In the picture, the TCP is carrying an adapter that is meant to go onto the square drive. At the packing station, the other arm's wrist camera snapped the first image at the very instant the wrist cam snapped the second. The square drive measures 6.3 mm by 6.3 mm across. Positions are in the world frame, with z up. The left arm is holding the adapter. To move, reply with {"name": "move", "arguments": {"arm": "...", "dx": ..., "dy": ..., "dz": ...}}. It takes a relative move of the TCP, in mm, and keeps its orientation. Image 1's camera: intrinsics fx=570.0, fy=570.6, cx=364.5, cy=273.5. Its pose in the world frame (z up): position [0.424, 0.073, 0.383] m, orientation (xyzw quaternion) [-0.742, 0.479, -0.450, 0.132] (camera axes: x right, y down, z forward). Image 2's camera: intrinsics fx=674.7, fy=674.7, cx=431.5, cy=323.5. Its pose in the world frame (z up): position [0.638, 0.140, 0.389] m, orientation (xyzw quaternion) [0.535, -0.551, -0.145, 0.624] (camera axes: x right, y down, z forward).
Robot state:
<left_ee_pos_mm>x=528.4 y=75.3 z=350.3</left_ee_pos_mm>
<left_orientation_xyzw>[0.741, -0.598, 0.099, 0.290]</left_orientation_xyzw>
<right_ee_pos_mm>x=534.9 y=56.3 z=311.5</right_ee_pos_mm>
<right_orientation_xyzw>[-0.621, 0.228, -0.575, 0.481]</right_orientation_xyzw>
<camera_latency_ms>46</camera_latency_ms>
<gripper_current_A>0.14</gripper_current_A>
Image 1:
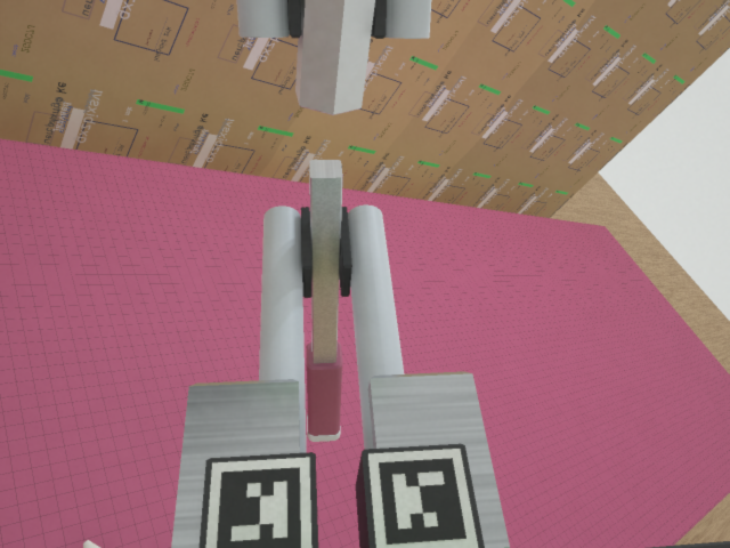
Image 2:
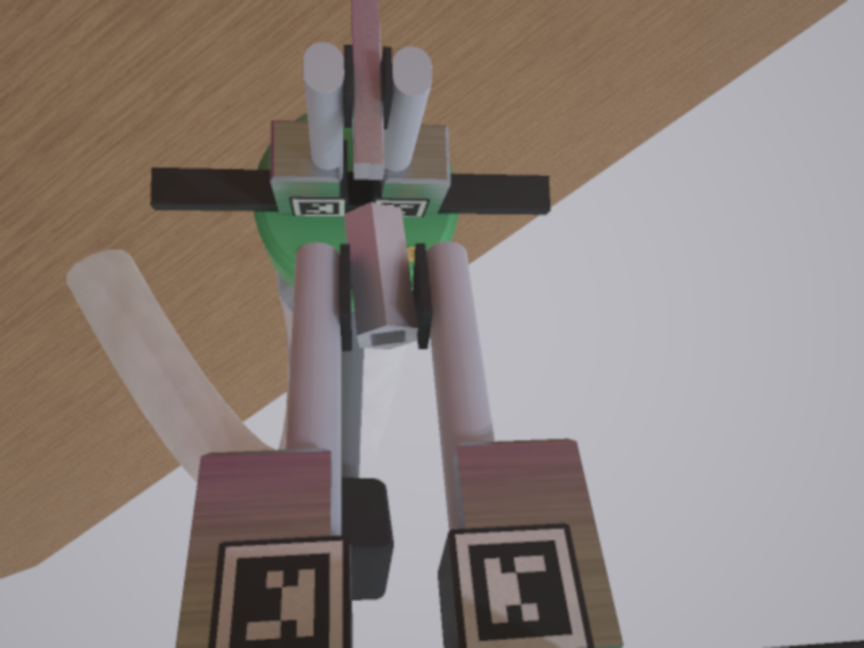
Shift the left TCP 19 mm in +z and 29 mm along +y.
{"name": "move", "arguments": {"arm": "left", "dx": 0.0, "dy": 29.0, "dz": 19.0}}
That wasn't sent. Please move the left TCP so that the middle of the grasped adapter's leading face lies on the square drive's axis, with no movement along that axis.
{"name": "move", "arguments": {"arm": "left", "dx": -3.1, "dy": -0.4, "dz": -0.1}}
